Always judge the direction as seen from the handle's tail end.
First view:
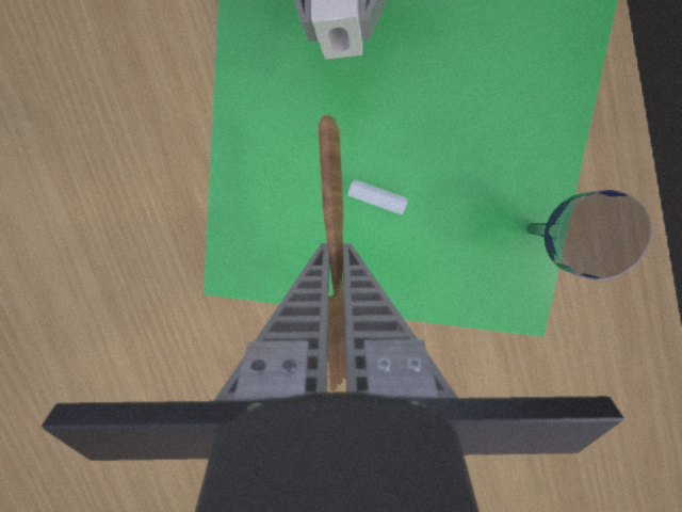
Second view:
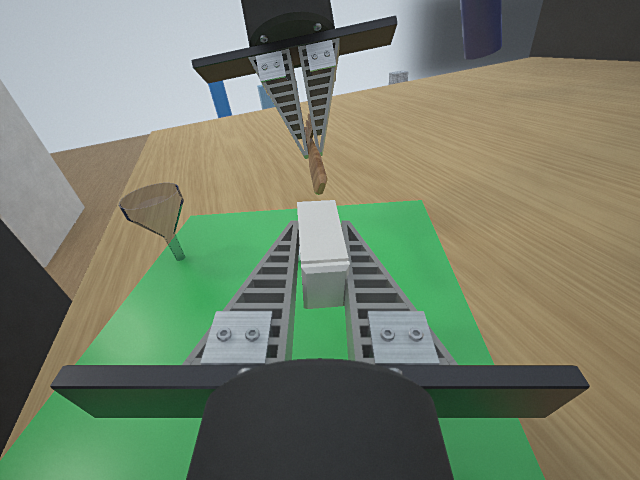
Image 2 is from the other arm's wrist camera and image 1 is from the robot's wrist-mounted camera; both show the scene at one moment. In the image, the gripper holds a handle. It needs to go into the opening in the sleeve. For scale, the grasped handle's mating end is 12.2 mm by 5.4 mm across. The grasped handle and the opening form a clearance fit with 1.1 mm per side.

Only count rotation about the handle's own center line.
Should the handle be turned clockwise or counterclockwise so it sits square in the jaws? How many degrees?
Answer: 28° clockwise
